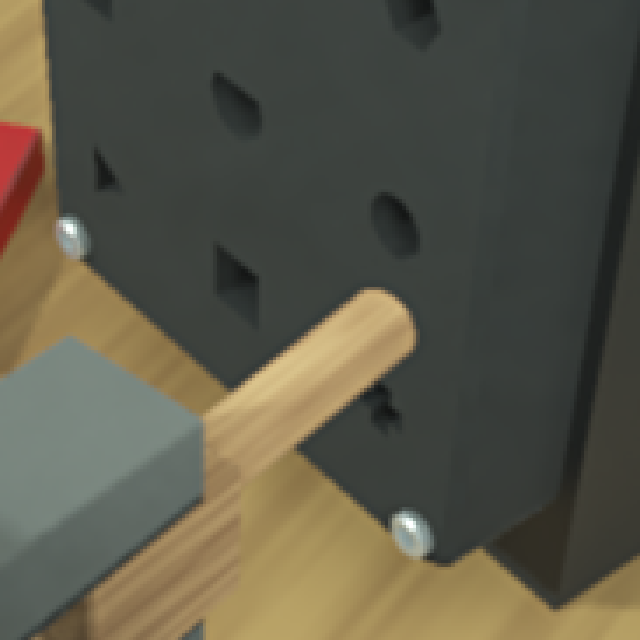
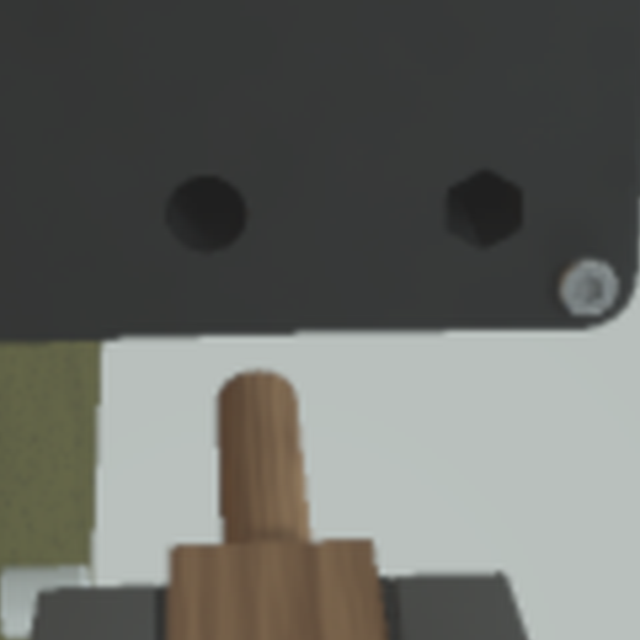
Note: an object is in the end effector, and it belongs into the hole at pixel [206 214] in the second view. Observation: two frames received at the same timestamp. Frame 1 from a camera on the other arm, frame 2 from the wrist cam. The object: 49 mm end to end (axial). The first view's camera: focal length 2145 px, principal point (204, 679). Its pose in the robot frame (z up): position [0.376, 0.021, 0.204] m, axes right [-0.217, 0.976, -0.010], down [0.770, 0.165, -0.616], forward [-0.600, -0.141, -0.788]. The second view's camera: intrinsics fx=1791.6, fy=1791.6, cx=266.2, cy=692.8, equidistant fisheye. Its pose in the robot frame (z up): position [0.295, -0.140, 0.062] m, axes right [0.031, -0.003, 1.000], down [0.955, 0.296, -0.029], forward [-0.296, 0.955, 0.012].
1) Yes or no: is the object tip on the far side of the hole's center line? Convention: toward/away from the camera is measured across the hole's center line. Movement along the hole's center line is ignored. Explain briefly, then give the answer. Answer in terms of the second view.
The second view: tip at (256, 398), hole at (206, 214)
The first view: tip at (390, 318), hole at (394, 227)
Let g be the gap along the axis, d the offset away from the second view's camera, and s the offset to the right in the second view
s ≈ 4.2 mm
In the second view it looks 16.3 mm out along the axis: 0.31 g + 0.95 d - 0.04 s = 16.3
In the first view it looks 4.3 mm out along the axis: 0.84 g - 0.35 d - 0.41 s = 4.3
Solving: g = 12.7 mm, d = 13.2 mm
=> yes
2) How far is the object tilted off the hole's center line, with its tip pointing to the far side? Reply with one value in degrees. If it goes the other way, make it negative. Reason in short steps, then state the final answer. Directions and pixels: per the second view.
If it were straight, the object would be seen about 24° from end-on
It's seen about 34° from end-on
Its back end leans 34 - 24 = 10° to the far side, so its tip points to the near side
=> -10
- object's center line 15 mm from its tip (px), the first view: (288, 400)
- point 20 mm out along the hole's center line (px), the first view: (242, 310)
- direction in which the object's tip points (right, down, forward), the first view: [0.67, -0.58, 0.46]
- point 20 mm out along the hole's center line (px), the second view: (205, 290)
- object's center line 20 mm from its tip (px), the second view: (266, 536)
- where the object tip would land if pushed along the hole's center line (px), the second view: (253, 344)
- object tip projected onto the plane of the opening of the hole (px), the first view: (487, 263)
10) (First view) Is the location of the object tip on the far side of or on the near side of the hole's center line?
near side
